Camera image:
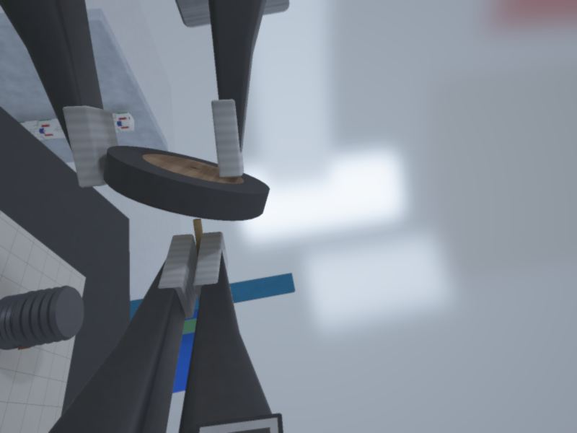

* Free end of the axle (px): (196, 219)
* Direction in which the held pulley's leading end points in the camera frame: [-0.28, 0.93, 0.23]
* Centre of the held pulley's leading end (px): (190, 193)
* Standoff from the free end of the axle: 10.0 mm
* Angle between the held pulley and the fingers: 20°
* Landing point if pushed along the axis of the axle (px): (193, 219)
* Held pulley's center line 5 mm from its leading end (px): (193, 180)
